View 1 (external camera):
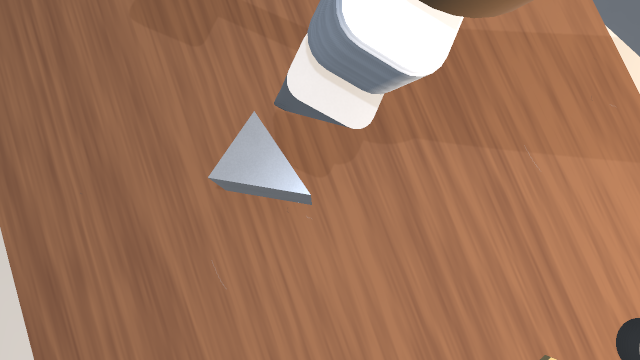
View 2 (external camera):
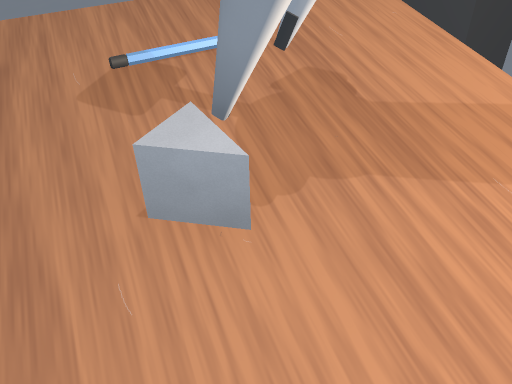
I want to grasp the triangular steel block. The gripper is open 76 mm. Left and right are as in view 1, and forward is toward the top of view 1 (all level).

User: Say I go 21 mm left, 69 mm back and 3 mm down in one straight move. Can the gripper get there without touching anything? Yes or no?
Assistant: No
